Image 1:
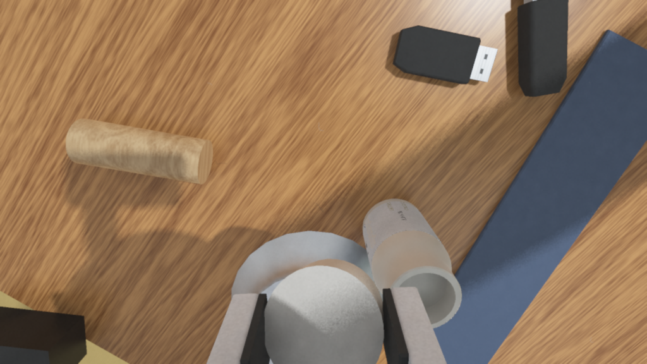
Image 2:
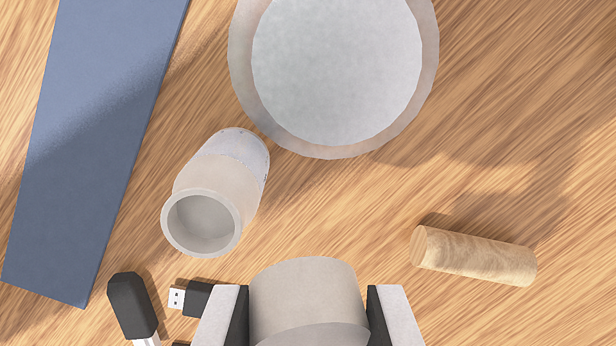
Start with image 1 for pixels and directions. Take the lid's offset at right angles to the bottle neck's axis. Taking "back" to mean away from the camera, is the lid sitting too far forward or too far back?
too far forward
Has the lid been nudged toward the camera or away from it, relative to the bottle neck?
Toward it
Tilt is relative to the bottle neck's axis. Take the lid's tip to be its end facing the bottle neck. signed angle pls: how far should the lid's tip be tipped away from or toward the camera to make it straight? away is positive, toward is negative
-24.8°
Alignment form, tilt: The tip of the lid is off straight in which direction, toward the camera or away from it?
The tip is off straight by 24.8° away from the camera.
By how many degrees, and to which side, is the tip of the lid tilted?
3.6° to the right
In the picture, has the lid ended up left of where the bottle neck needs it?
Yes
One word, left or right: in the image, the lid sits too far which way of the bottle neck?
left
